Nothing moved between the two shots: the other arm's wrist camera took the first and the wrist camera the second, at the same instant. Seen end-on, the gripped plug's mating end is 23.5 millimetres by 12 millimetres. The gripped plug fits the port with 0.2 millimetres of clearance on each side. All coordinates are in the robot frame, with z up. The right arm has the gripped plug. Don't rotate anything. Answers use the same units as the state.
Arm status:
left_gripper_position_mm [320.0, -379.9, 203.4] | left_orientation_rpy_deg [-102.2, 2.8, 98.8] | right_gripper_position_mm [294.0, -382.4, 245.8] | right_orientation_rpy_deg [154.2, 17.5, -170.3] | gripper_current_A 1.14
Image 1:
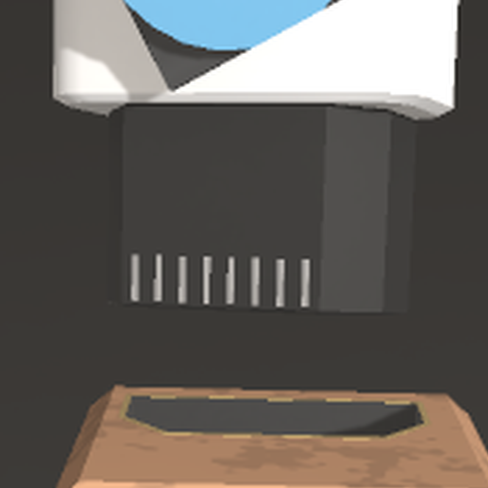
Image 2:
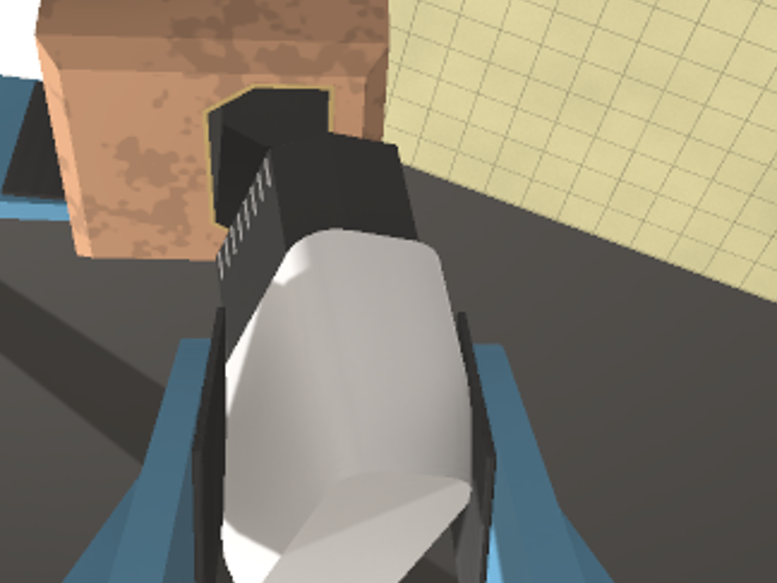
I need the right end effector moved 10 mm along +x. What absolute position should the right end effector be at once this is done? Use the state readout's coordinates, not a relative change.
[304.0, -382.4, 245.8]
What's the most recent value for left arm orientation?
[-102.2, 2.8, 98.8]
